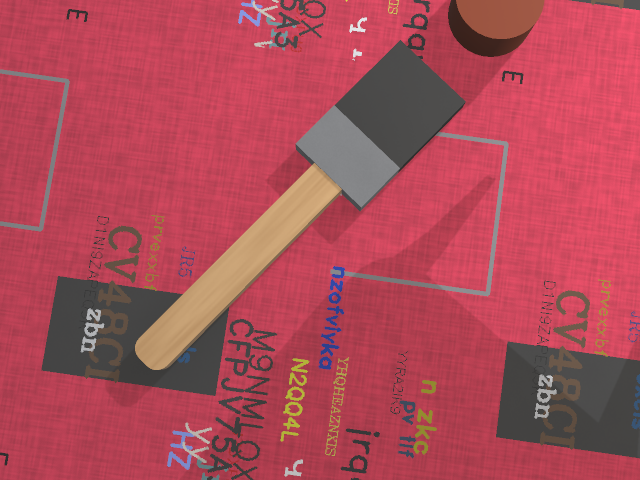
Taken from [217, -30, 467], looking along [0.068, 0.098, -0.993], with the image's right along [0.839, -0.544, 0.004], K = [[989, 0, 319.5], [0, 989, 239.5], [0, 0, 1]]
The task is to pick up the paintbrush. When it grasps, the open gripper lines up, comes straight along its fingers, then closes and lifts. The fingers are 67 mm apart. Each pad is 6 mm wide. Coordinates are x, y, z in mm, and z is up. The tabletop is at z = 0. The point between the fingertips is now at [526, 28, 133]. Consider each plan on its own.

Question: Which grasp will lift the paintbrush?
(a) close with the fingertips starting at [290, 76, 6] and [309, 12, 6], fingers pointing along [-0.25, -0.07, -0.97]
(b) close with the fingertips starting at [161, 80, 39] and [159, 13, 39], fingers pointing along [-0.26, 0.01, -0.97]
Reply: (a)
